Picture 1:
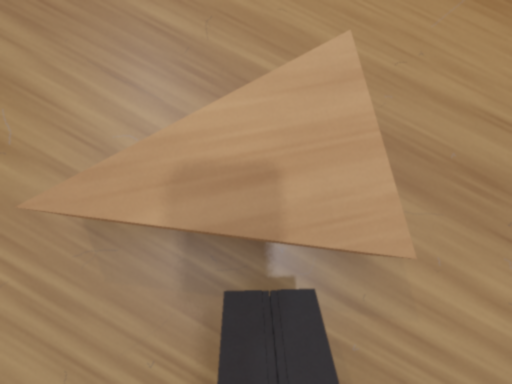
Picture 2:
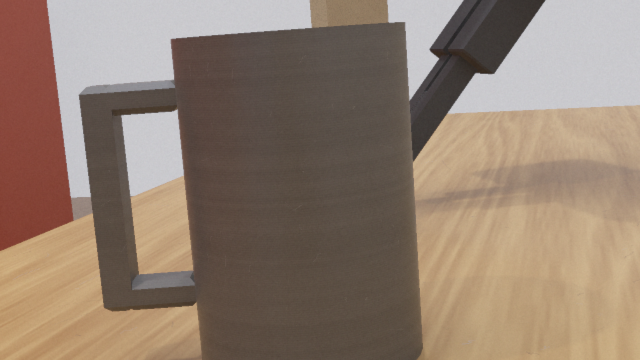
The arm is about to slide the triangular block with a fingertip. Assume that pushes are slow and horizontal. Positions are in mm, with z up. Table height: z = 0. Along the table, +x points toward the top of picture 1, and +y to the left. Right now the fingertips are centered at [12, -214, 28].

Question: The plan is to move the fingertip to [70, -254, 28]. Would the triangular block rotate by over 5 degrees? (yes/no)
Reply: yes

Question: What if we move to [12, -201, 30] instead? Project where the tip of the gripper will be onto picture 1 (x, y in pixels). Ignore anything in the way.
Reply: [224, 305]

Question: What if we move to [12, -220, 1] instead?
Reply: [279, 290]

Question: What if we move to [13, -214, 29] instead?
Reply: [269, 300]
